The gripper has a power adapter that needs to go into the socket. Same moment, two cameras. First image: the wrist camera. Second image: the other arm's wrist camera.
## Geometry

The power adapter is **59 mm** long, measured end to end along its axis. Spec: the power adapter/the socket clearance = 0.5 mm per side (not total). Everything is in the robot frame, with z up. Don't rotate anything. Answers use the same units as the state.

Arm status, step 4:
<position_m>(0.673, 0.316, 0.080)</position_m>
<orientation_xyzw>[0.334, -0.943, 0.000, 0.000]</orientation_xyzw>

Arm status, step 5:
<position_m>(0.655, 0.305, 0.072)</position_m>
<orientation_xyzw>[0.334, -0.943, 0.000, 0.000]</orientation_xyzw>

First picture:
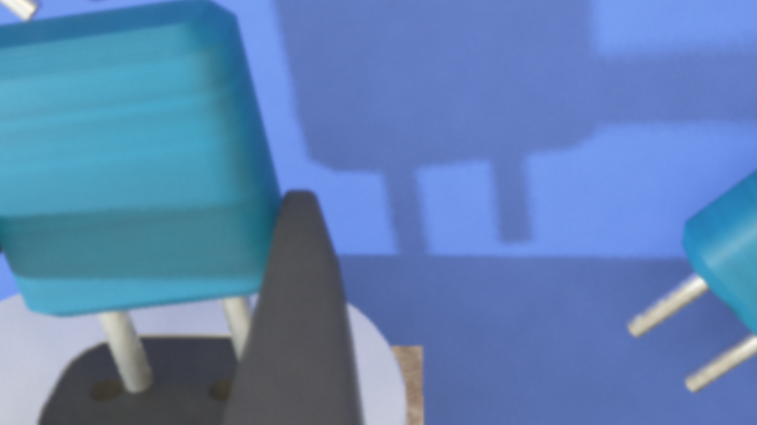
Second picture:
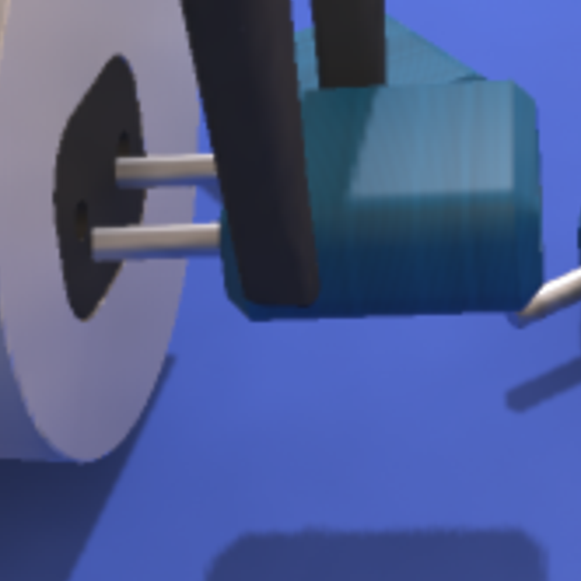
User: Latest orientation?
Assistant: [0.334, -0.943, 0.000, 0.000]
